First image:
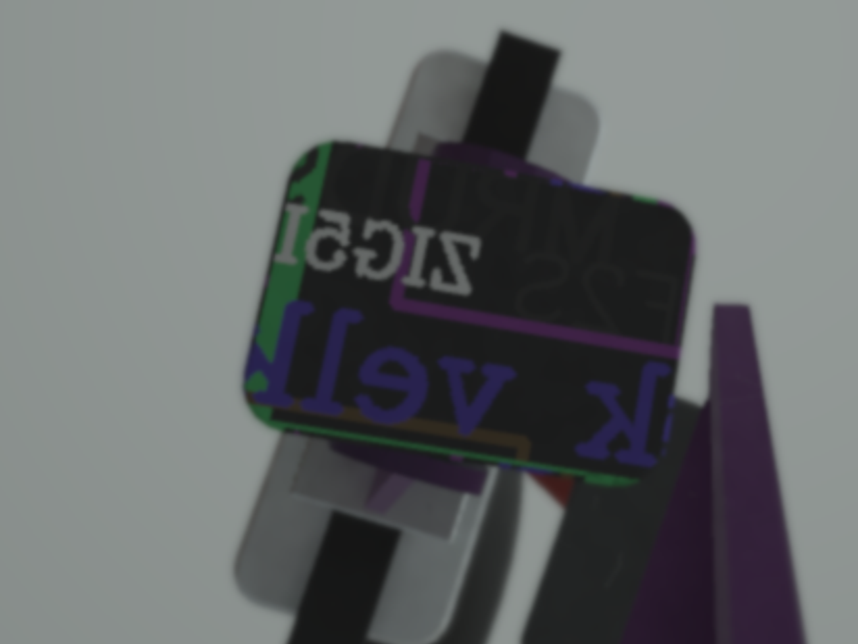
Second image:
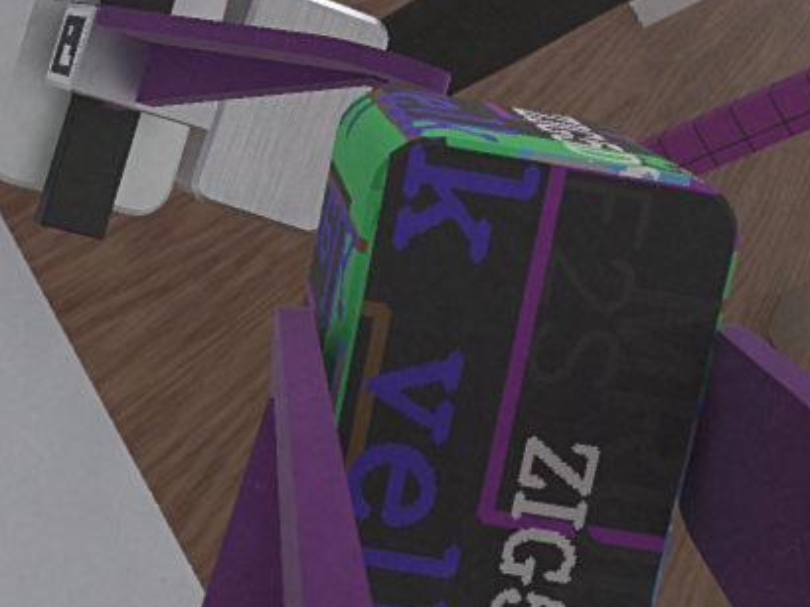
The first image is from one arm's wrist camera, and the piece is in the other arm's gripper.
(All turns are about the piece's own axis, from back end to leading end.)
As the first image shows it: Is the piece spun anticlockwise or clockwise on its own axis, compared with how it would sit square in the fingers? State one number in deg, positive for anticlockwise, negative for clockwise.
7.7
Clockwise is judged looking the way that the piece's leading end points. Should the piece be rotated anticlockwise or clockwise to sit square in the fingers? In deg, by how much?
Anticlockwise, 7.7°
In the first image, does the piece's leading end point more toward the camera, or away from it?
Toward
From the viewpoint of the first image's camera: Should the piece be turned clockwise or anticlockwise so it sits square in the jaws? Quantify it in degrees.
Clockwise, 7.7°
